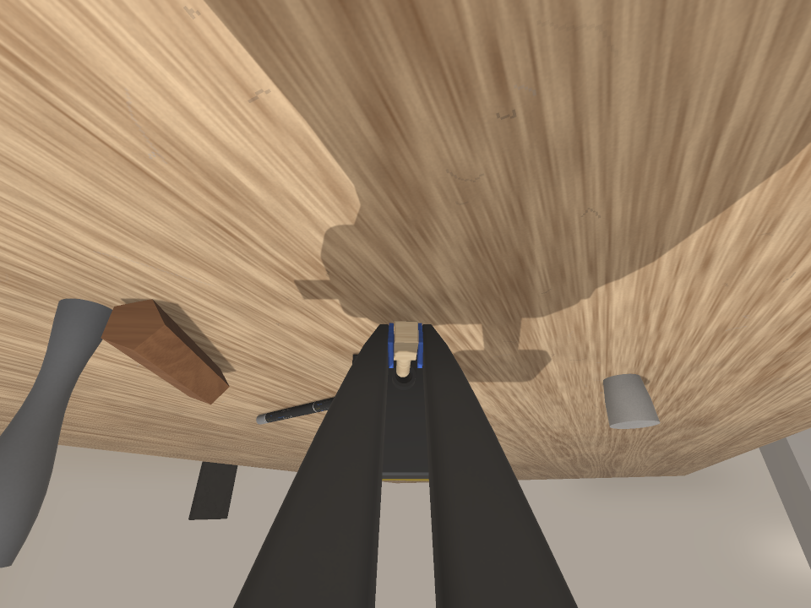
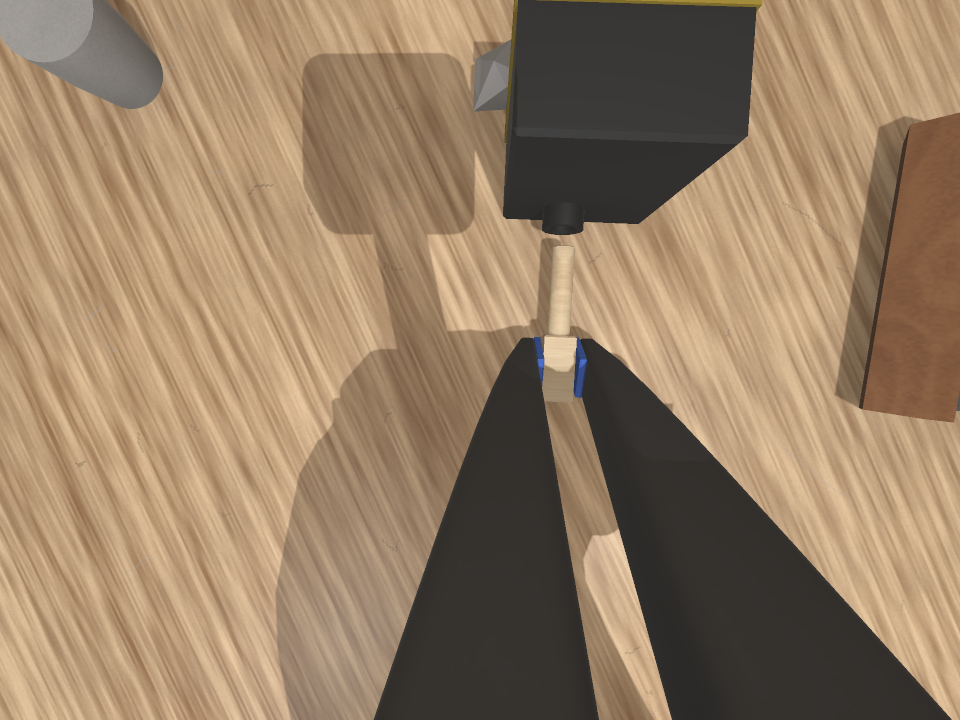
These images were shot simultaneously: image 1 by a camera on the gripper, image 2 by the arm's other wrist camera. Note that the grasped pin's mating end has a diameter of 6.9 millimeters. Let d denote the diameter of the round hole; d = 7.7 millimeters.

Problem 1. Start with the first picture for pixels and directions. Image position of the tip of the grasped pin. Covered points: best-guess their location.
[402, 371]
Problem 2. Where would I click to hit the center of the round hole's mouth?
[404, 375]
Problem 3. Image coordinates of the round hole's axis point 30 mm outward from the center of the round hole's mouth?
[405, 354]
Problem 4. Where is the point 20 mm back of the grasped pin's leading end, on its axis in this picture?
[404, 356]
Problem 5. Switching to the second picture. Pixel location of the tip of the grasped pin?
[563, 247]
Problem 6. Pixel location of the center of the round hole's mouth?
[562, 230]
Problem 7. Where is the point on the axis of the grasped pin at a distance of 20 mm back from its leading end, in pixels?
[559, 310]
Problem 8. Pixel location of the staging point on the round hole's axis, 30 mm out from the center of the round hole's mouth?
[557, 326]
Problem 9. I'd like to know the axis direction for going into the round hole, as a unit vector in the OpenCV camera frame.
[0.05, -1.00, -0.04]
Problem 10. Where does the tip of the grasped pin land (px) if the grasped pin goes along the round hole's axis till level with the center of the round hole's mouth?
[564, 230]
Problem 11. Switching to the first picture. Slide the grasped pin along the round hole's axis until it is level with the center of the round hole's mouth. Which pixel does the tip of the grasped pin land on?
[402, 374]
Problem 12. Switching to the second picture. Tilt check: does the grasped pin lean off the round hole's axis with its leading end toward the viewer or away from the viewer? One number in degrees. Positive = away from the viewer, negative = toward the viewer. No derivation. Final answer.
-1
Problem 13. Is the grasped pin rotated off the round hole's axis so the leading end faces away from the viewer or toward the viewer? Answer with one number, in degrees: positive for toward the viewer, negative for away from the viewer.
1
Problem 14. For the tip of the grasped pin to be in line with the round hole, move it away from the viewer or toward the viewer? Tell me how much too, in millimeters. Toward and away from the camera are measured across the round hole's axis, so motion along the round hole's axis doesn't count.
0.6 mm toward
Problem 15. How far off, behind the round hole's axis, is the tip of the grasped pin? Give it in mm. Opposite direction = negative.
0.6
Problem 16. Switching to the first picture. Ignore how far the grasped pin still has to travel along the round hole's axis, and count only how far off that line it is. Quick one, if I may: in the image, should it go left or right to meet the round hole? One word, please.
right
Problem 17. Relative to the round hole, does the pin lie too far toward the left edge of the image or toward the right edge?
It lies too far toward the left edge.
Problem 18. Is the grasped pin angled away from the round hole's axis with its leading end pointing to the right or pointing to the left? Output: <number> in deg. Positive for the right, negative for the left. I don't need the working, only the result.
0
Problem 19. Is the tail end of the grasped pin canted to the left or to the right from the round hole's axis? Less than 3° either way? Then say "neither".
neither
